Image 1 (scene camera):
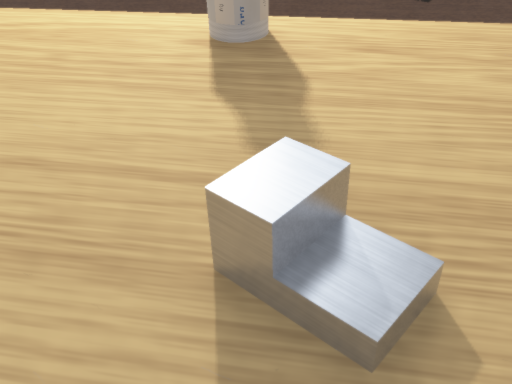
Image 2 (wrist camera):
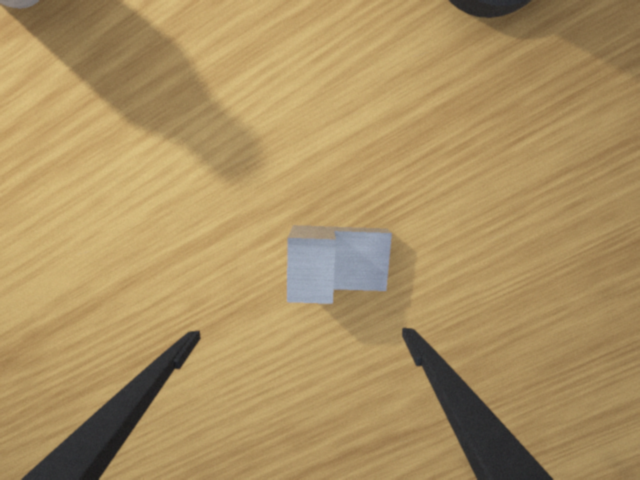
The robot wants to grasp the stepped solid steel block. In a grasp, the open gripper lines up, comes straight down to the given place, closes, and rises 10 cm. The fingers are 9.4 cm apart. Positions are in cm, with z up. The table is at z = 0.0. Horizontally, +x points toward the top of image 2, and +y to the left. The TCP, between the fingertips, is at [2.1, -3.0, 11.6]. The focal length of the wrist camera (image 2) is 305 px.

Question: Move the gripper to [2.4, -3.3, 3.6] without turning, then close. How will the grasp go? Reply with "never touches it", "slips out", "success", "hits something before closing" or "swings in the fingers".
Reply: success

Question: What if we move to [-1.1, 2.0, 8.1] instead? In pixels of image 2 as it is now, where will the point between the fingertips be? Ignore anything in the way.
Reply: [223, 348]

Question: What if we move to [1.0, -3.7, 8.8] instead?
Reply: [316, 322]
